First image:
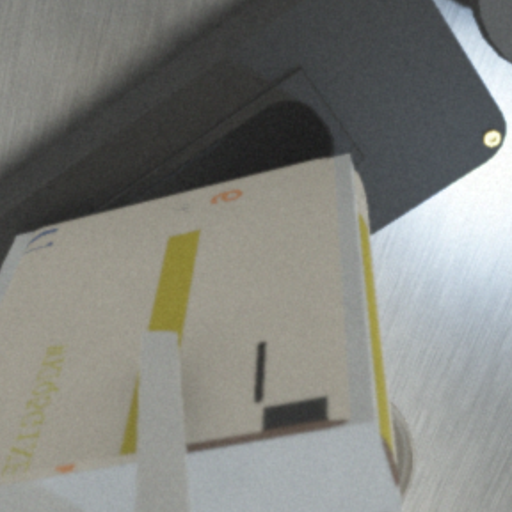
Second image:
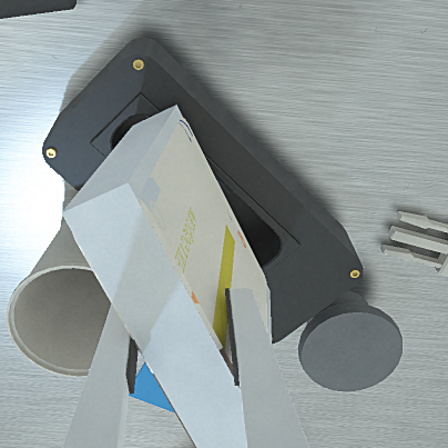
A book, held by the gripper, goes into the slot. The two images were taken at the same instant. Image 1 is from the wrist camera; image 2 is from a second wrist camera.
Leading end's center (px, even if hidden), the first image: [189, 228]
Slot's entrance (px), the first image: [176, 220]
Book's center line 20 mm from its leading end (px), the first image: [180, 272]
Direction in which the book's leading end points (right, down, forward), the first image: [0.13, -0.51, 0.85]
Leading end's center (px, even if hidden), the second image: [204, 211]
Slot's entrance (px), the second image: [199, 196]
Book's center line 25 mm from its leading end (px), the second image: [198, 236]
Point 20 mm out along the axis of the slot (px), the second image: [200, 220]
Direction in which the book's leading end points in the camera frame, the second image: [0.12, -0.32, 0.94]
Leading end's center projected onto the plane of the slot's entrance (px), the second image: [203, 202]
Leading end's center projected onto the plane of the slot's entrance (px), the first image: [188, 216]

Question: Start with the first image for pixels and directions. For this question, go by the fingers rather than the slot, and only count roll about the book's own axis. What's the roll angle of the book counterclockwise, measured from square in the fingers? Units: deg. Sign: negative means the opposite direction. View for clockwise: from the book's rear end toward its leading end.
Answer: 21.0

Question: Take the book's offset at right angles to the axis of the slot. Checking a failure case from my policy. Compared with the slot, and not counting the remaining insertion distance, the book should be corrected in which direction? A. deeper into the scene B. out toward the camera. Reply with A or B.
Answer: A

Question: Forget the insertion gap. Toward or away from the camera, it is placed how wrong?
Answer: Too much toward the camera

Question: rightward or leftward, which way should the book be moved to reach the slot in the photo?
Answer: leftward

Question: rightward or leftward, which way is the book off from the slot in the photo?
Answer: rightward

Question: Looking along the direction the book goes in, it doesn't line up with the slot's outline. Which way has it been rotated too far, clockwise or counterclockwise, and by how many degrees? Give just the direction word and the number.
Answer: clockwise 17.6

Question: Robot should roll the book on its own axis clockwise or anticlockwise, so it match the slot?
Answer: anticlockwise

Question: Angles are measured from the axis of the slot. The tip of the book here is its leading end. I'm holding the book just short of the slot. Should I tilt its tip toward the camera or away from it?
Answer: Away from the camera.

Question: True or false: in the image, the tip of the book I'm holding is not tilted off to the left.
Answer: True

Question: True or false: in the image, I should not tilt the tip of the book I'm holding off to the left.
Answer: False

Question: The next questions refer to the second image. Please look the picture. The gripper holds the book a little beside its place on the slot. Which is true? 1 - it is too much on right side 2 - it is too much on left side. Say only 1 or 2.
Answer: 1

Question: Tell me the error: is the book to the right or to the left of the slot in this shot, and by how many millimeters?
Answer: To the right, 1.5 millimeters

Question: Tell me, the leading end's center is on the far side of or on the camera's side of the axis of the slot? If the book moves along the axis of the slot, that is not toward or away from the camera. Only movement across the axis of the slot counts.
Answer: Far side
